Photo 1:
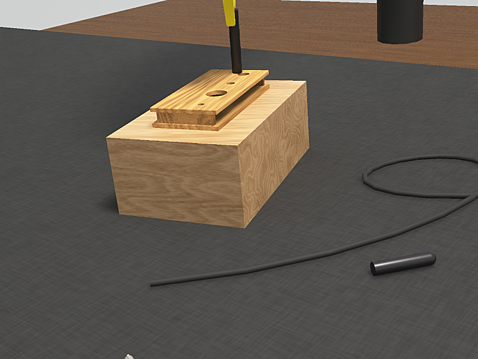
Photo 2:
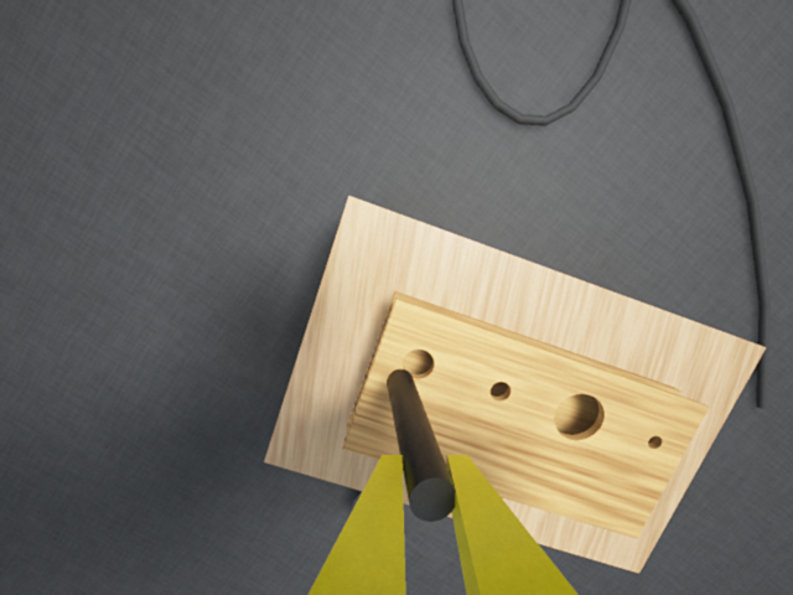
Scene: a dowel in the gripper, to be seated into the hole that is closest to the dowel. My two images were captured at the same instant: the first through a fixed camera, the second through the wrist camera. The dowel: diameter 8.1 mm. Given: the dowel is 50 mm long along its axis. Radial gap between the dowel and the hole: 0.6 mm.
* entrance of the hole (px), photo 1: [243, 74]
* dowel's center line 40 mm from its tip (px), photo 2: [423, 463]
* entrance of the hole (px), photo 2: [418, 364]
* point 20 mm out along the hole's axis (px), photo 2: [425, 394]
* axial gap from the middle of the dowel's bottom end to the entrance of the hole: 0.5 mm
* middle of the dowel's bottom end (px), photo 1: [237, 72]
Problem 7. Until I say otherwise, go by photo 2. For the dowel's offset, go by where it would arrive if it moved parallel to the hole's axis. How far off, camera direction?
4.4 mm too far from the camera.
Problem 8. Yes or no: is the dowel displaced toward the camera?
No
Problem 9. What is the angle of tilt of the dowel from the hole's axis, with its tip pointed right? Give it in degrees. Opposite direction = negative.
-5
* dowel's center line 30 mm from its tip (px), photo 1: [234, 35]
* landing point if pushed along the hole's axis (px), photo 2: [400, 381]
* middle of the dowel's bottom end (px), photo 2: [400, 381]
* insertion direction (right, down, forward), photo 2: [-0.02, -0.19, 0.98]
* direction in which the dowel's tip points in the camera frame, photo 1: [0.07, 0.88, 0.47]
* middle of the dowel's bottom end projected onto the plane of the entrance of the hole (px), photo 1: [237, 72]
